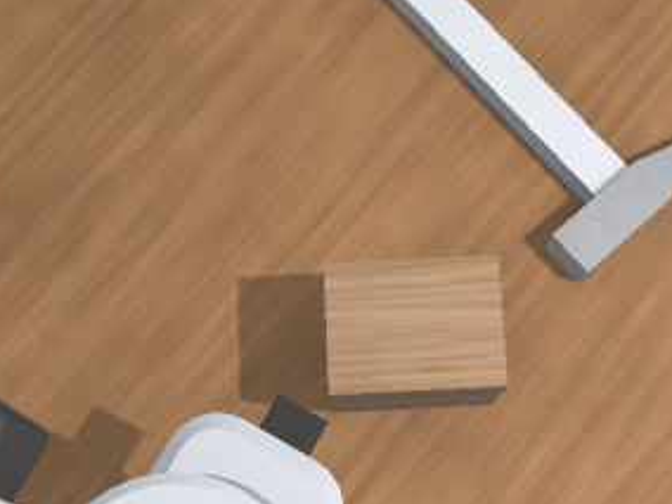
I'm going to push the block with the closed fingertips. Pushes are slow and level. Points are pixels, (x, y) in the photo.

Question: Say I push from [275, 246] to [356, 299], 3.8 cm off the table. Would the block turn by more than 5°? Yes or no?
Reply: No

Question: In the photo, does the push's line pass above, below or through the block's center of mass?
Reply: Through it
